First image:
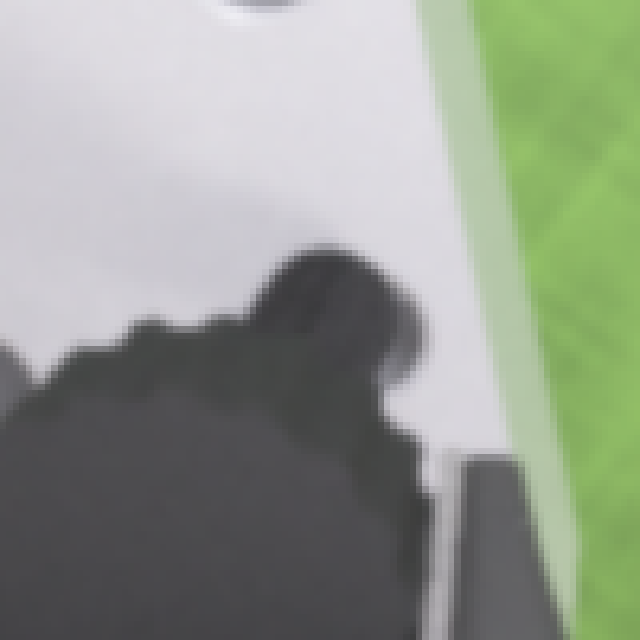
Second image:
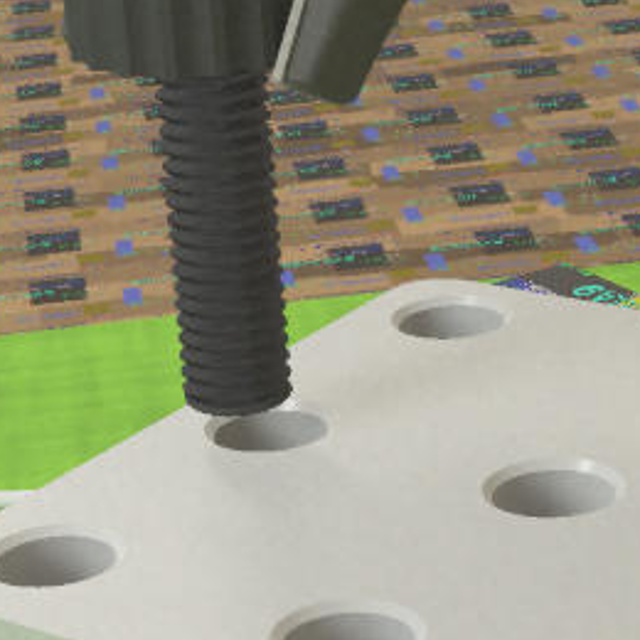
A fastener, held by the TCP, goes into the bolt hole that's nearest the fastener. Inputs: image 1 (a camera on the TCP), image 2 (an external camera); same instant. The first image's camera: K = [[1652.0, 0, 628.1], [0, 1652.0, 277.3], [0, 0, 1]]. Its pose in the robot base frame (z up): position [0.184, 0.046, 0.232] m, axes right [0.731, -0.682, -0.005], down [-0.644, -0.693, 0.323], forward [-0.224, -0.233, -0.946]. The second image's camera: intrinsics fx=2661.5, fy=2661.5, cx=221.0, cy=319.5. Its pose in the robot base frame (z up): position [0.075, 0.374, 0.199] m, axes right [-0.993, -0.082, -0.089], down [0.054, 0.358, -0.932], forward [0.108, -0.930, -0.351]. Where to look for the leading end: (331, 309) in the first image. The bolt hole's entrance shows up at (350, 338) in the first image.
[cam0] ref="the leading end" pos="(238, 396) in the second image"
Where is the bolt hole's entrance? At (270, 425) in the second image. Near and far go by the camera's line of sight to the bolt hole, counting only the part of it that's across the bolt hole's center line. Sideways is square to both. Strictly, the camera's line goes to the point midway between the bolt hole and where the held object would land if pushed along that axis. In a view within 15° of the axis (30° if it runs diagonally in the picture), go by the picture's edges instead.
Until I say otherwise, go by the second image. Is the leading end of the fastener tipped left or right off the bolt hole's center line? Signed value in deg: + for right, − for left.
0
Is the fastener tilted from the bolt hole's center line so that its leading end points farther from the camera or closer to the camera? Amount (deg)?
0 degrees
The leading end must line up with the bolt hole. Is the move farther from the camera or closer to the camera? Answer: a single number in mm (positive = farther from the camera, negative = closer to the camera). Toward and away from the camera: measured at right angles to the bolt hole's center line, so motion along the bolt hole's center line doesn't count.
+4.7
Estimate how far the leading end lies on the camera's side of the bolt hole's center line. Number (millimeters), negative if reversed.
+4.7
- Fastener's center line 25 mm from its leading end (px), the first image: (286, 395)
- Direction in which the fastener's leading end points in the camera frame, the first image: [0.01, -0.33, 0.94]
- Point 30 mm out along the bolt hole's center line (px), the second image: (252, 231)
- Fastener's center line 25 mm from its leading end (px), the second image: (224, 232)
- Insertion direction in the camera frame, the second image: [0.09, 0.93, 0.35]
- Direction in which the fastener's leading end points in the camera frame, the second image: [0.08, 0.93, 0.35]
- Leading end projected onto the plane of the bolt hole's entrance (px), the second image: (242, 440)
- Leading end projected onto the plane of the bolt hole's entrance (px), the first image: (341, 289)
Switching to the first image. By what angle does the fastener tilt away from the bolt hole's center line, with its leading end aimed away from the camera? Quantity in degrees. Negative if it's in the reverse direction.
0
